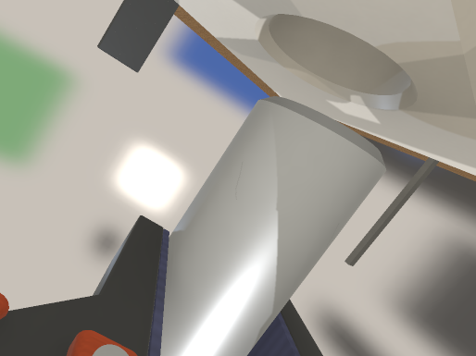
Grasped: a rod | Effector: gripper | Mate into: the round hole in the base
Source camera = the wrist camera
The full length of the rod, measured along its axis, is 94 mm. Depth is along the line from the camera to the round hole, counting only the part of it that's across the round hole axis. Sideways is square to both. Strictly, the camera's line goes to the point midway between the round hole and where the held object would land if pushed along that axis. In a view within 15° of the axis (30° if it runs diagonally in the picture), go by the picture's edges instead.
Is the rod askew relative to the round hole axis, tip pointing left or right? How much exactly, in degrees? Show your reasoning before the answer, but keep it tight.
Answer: Tip at (320, 125)
50 mm back along its center line: (187, 316)
If it were straight, that would be at (182, 313)
The difference has a component of 6.4 px right
At about 4.95 px/mm, that's 6.4 / 4.95 = 1.3 mm
Its tail end leans asin(1.3 / 50) = 1° that way, so its tip points left
So: 1° left

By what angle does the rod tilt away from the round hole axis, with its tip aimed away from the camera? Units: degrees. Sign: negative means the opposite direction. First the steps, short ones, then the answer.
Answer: If it were straight, the rod would be seen about 80° from end-on
It's seen about 81° from end-on
Its tail end leans 81 - 80 = 1° away from the camera, so its tip points towards the camera
So: -1

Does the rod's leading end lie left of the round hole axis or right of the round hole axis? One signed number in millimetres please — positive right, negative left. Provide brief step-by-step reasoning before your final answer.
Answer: Tip at (320, 125), round hole at (323, 65)
Gap along the axis ≈ 9.6 mm
Pushed straight in, it lands at (351, 83)
Its miss has a component of 33.1 px right
Scale that way ≈ 5.58 px/mm
Offset = 33.1 / 5.58 = 5.9 mm
So: 5.9

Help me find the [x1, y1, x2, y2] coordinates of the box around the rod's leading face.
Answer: [271, 96, 380, 155]
